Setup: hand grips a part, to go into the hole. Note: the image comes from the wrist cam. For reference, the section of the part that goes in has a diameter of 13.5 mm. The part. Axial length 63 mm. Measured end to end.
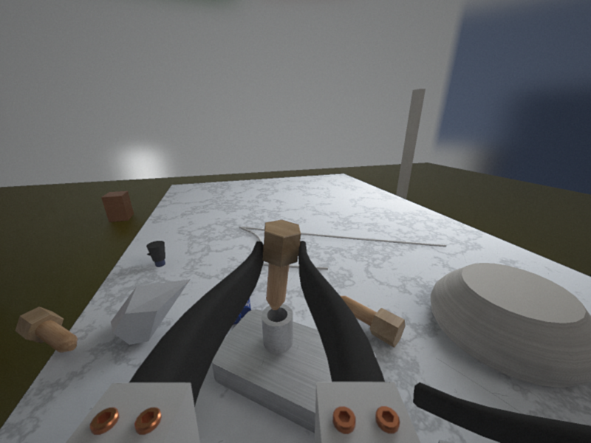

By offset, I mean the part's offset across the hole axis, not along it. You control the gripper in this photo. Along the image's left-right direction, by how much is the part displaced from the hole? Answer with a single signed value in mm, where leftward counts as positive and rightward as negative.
+1.5 mm
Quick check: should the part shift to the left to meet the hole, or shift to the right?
It should shift to the right.
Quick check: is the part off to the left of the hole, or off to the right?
It's off to the left.
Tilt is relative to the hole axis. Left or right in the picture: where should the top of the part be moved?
Left
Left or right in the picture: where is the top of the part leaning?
Right
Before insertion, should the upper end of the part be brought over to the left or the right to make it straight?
left
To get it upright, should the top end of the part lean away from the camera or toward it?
away
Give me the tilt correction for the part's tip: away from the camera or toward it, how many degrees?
Toward the camera, 2°
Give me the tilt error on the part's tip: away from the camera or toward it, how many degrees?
Away from the camera, 2°
